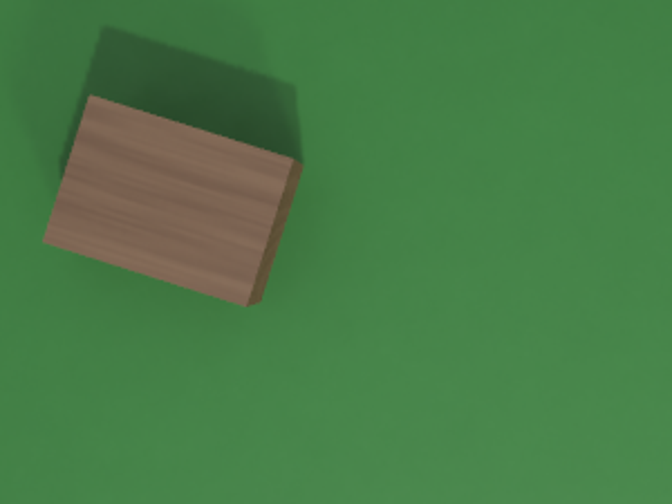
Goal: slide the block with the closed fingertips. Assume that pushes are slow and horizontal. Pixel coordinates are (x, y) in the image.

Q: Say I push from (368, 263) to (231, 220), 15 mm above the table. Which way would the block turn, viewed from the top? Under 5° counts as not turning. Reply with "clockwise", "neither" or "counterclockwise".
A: neither
